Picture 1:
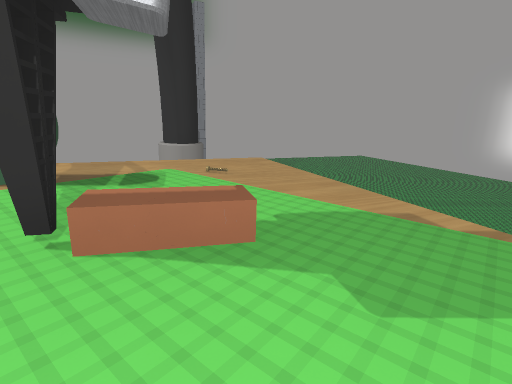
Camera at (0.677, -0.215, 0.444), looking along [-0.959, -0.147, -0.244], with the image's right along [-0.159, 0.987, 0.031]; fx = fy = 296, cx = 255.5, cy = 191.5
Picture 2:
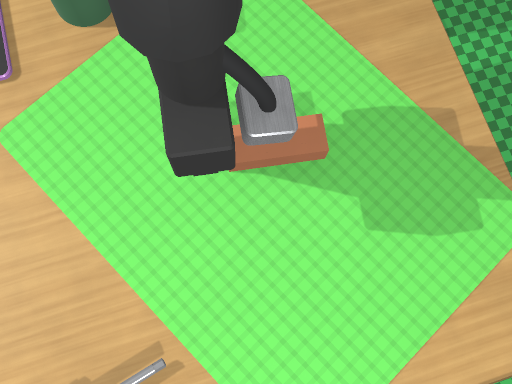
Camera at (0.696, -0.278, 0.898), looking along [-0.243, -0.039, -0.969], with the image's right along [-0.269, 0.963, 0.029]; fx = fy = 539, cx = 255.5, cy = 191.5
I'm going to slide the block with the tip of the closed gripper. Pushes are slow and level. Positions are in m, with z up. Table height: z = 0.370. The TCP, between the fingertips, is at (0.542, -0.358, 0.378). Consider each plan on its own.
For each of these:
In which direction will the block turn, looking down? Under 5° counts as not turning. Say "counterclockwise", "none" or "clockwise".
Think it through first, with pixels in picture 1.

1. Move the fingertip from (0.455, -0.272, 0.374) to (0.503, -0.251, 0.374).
Center of mass: (170, 215)
Path: (226, 206) to (240, 229)
Looking along the push, its line passes 0.043 m left of the center of mass.
Pushing on the left turns it clockwise.
Answer: clockwise

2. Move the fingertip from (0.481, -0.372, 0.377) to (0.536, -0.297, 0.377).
Center of mass: (170, 215)
Path: (92, 202) to (146, 240)
Looking along the push, its line passes 0.021 m right of the center of mass.
Pushing on the right turns it counterclockwise.
Answer: counterclockwise

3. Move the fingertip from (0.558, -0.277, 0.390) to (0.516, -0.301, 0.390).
Center of mass: (170, 215)
Path: (160, 234) to (155, 205)
Looking along the push, its line passes 0.009 m left of the center of mass.
Pushing on the left turns it clockwise.
Answer: clockwise

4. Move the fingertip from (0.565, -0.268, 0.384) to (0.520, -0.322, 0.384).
Center of mass: (170, 215)
Path: (174, 255) to (120, 214)
Looking along the push, its line passes 0.024 m left of the center of mass.
Pushing on the left turns it clockwise.
Answer: clockwise

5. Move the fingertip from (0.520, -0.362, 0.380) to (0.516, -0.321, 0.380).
Center of mass: (170, 215)
Path: (63, 215) to (127, 218)
The line of the push goes through the center of mass.
That leaves almost no lever to turn it.
Answer: none
